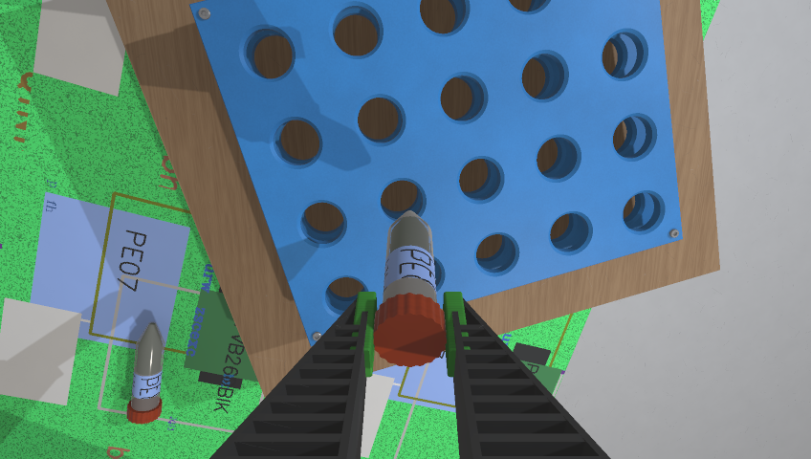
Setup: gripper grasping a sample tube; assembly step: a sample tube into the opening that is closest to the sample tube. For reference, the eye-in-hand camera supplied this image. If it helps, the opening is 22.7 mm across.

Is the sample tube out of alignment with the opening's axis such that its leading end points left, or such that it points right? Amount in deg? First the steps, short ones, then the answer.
Leading end at (409, 214)
50 mm back along its center line: (409, 285)
If it were straight, that would be at (426, 248)
The difference has a component of 15.2 px left
At about 2.79 px/mm, that's 15.2 / 2.79 = 5.4 mm
Its tail end leans asin(5.4 / 50) = 6° that way, so its leading end points right
Answer: Right, 6°

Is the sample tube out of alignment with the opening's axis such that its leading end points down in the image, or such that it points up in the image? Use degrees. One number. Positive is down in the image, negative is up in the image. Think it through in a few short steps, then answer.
Leading end at (409, 214)
50 mm back along its center line: (409, 285)
If it were straight, that would be at (426, 248)
The difference has a component of 38.5 px down in the image
At about 2.65 px/mm, that's 38.5 / 2.65 = 14.5 mm
Its tail end leans asin(14.5 / 50) = 17° that way, so its leading end points up in the image
Answer: -17

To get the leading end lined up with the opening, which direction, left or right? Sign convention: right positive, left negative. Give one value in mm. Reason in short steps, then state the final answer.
Leading end at (409, 214), opening at (402, 202)
Gap along the axis ≈ 34.8 mm
Pushed straight in, it lands at (402, 199)
Its miss has a component of 0.2 px right
Scale that way ≈ 1.89 px/mm
Offset = 0.2 / 1.89 = 0.1 mm
Answer: -0.1
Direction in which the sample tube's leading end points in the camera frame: [0.00, -0.52, 0.85]
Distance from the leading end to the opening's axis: 1.5 mm
